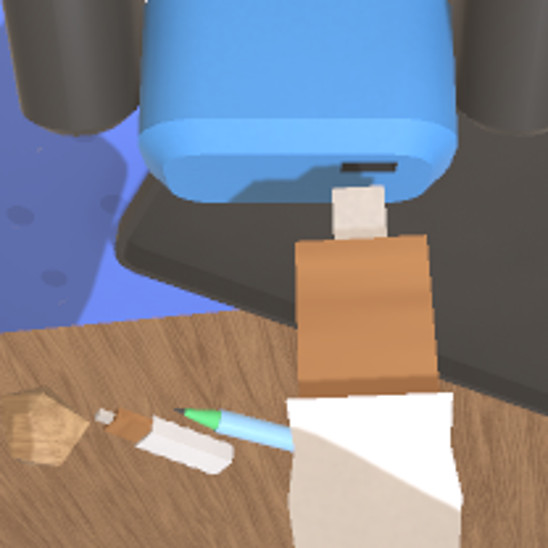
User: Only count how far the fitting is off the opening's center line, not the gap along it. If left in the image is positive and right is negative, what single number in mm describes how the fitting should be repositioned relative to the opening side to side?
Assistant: -1 mm
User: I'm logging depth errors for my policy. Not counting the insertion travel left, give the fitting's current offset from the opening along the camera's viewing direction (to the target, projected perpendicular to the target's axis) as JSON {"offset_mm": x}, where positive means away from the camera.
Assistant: {"offset_mm": -3}
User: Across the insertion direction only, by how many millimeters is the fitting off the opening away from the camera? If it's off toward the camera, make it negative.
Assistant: -3 mm
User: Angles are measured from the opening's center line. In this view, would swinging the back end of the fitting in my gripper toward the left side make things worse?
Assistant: No
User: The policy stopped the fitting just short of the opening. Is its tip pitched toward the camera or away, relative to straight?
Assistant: Its tip is pitched away from the camera.
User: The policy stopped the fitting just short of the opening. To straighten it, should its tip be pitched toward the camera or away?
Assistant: Its tip should be pitched toward the camera.
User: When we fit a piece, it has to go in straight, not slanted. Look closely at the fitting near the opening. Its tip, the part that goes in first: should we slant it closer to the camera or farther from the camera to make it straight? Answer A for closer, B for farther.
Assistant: A
